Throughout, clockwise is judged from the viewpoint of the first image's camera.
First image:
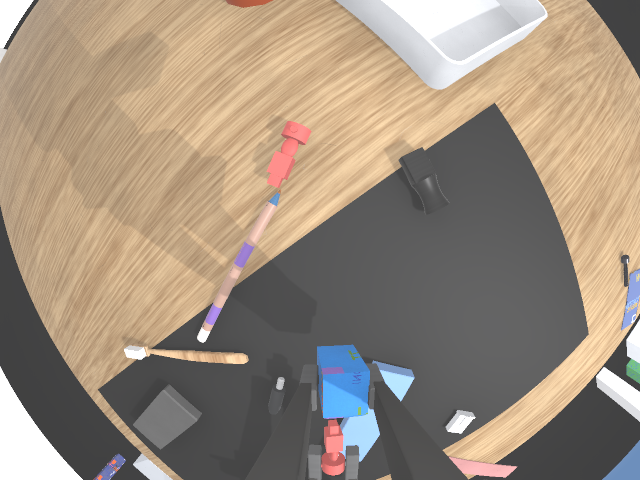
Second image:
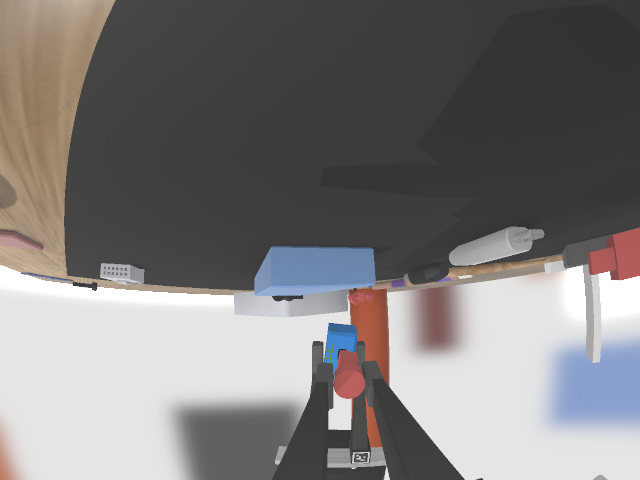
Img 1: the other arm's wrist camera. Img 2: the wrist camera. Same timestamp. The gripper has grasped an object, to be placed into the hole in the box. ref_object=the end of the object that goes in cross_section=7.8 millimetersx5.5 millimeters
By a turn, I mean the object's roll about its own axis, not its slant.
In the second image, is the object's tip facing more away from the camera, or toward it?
Away
